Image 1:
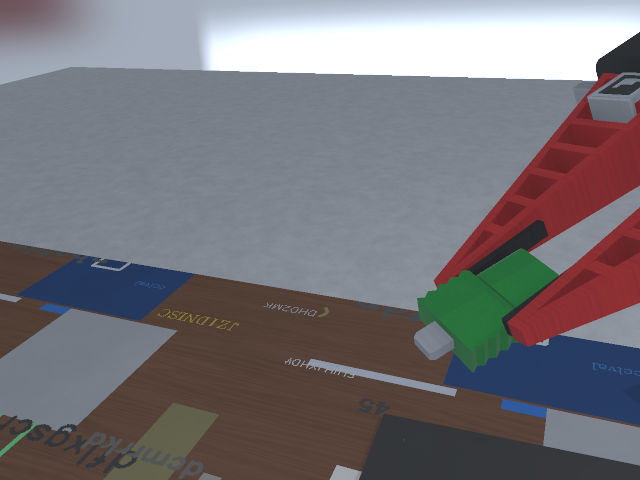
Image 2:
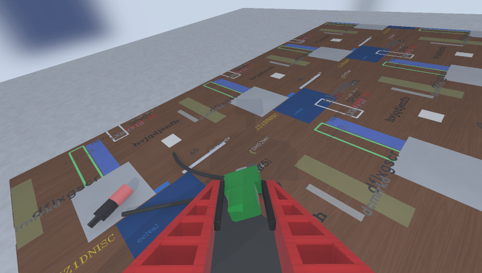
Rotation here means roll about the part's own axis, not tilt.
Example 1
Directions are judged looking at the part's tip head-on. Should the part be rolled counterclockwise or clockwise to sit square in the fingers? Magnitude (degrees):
counterclockwise, 19°
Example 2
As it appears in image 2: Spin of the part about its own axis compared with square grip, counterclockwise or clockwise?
counterclockwise
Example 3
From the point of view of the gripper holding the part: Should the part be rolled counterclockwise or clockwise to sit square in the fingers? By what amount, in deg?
clockwise, 19°
